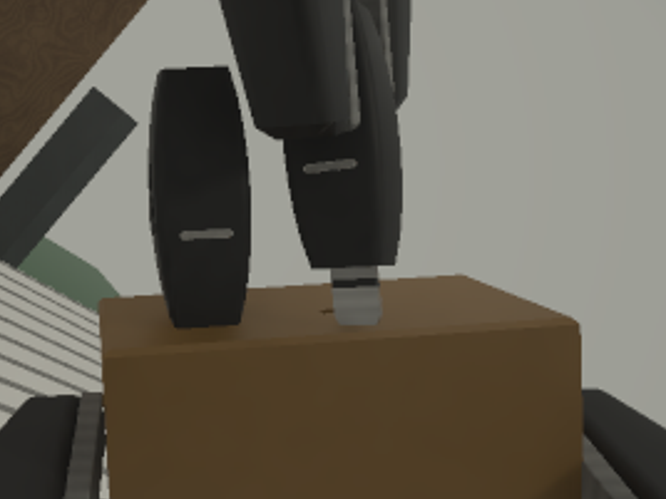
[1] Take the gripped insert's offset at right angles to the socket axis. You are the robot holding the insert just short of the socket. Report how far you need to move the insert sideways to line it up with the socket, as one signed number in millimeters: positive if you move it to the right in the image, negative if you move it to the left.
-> -1.2 mm
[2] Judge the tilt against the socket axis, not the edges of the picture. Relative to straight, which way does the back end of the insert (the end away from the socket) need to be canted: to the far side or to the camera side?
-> Camera side
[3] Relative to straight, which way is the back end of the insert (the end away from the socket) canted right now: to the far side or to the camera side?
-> Far side
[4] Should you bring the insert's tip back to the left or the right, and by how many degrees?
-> The left, 3°
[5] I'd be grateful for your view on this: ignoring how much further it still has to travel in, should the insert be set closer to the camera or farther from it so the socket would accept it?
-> farther
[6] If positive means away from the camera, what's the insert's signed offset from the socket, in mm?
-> -6.3 mm
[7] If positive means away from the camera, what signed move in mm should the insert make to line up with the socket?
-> +6.3 mm
